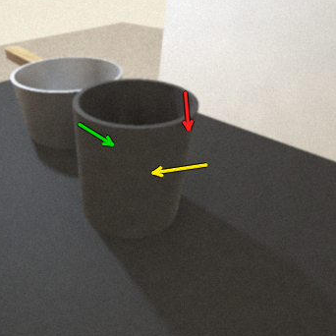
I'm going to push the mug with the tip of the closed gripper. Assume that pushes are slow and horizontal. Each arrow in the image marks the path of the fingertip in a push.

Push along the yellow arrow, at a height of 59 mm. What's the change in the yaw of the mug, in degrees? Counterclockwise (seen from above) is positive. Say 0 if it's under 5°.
-28
